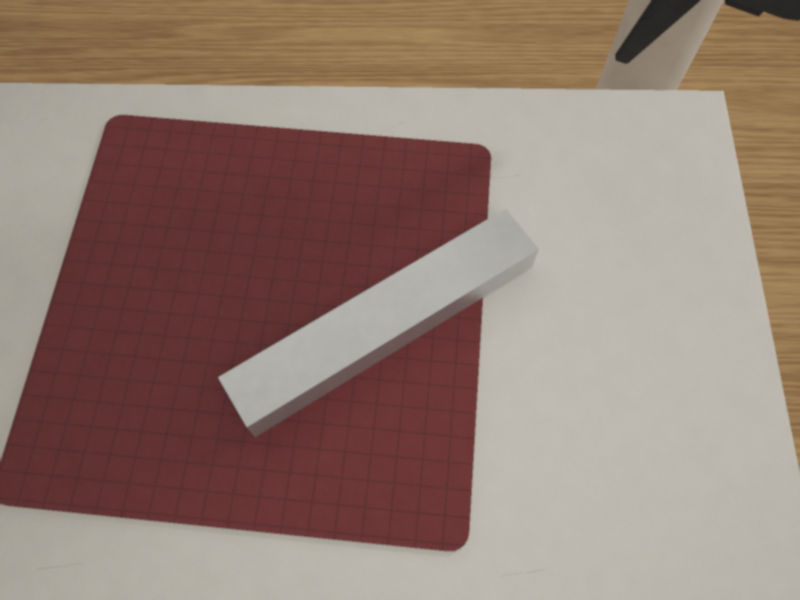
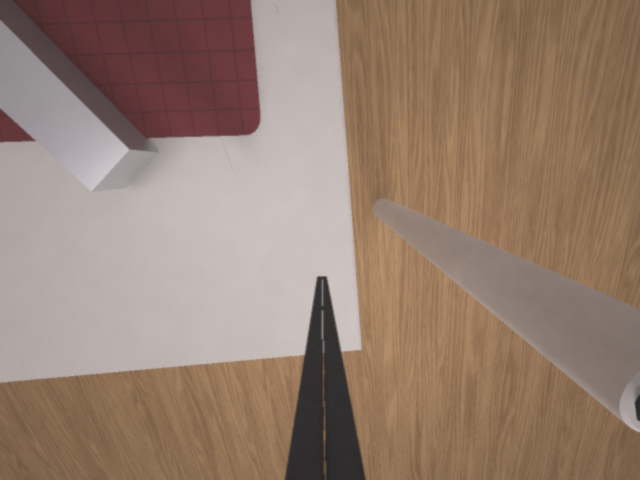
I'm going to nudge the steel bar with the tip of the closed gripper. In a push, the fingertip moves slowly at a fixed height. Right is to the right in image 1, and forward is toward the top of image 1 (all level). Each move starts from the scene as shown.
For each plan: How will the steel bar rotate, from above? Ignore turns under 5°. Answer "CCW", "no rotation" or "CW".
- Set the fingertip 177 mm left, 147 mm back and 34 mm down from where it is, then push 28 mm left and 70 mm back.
CCW
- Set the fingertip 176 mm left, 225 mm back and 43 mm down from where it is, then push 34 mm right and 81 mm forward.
no rotation
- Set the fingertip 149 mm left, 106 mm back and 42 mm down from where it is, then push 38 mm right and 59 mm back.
CW
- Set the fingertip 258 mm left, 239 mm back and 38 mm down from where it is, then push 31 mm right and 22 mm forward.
no rotation
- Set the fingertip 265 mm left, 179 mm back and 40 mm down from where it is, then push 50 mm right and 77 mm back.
CCW
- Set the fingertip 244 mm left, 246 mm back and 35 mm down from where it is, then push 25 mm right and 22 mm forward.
no rotation
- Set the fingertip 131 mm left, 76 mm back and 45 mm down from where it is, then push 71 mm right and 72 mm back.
CW
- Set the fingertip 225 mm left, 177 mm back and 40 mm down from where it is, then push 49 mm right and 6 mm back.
CCW
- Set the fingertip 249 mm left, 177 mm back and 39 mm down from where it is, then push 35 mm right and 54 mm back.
CCW
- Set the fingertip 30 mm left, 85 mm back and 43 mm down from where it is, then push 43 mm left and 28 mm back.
no rotation
